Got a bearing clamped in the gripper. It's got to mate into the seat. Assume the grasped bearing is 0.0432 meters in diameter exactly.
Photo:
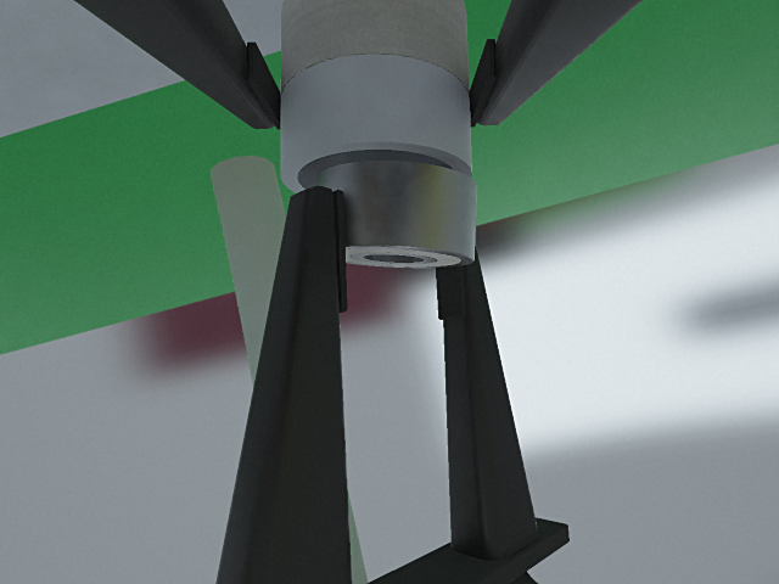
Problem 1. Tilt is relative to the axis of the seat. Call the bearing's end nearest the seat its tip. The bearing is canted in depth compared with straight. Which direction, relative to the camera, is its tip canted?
Toward the camera

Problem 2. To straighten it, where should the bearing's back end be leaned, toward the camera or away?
It should be leaned toward the camera.

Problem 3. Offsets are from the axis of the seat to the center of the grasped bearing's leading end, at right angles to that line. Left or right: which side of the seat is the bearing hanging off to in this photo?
right

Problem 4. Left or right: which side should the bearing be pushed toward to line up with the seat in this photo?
left

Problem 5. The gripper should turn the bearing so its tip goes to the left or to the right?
So the tip goes to the left.

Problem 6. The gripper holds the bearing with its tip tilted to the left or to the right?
The tip is tilted to the right.

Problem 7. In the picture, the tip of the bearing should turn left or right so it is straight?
left

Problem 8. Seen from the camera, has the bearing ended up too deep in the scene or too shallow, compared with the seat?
Too shallow
